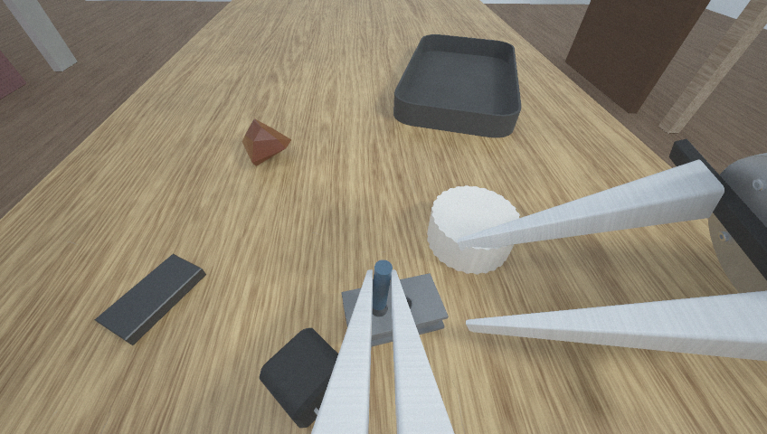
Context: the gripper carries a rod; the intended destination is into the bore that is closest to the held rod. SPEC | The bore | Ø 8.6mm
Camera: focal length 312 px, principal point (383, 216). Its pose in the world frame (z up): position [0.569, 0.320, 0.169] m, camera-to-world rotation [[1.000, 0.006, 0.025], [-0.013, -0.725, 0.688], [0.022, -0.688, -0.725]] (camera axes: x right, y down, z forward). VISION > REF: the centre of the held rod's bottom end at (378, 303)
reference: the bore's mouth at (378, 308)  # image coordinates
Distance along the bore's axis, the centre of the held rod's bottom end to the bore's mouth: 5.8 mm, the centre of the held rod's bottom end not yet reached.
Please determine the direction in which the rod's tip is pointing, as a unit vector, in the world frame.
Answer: [-0.05, 0.01, -1.00]

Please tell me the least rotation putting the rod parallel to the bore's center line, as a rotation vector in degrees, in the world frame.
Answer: [0, -3, 0]

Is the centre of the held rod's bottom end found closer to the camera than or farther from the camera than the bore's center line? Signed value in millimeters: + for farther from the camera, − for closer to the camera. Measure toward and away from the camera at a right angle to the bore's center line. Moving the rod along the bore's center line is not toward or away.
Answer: 0.0

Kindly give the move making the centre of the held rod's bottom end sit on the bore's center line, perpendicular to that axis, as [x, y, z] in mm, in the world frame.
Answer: [0.0, 0.0, 0.0]

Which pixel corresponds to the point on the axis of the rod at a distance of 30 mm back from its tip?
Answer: (383, 270)

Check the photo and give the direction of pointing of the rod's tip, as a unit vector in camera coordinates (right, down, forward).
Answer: [-0.08, 0.68, 0.73]

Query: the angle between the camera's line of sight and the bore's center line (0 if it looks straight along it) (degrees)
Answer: 27°

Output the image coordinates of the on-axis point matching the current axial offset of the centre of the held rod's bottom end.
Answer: (378, 303)

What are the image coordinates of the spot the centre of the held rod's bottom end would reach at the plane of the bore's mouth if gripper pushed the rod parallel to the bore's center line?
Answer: (378, 308)

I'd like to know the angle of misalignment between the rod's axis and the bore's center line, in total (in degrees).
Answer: 3°

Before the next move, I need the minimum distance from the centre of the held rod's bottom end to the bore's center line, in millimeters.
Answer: 0.0 mm
